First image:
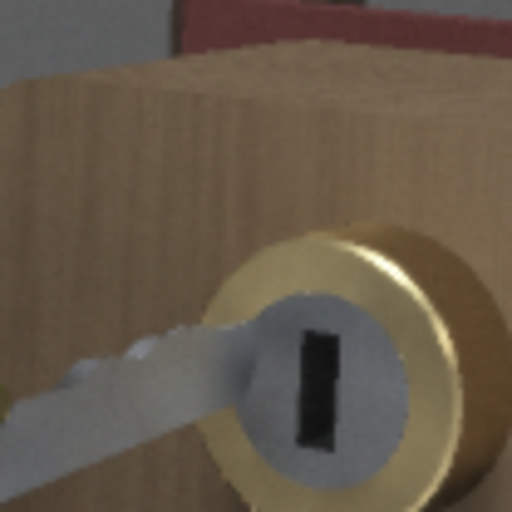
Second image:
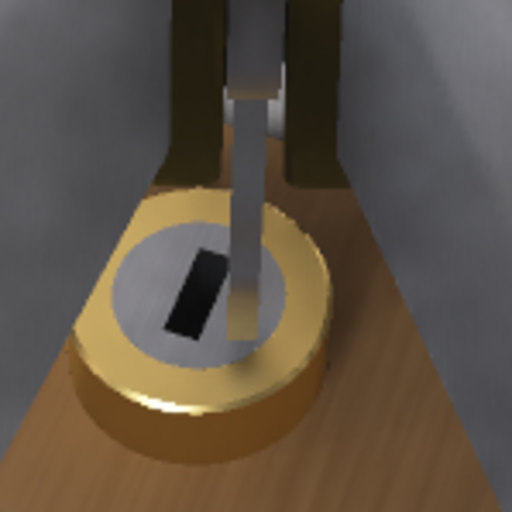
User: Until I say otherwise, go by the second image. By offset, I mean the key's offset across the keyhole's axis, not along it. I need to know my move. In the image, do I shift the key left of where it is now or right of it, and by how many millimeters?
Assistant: Left of it, 3.3 mm
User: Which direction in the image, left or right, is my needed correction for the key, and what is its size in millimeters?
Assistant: Left, 3.3 mm
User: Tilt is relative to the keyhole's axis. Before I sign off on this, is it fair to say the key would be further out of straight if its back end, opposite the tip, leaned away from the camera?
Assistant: Yes
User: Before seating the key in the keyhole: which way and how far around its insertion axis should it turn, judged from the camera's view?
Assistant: clockwise 18.2°
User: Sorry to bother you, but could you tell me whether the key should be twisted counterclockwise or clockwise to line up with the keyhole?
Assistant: Clockwise
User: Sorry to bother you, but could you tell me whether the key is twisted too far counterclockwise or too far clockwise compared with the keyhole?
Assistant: Counterclockwise
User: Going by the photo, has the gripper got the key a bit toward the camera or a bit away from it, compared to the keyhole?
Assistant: A bit toward the camera, 4.6 mm.
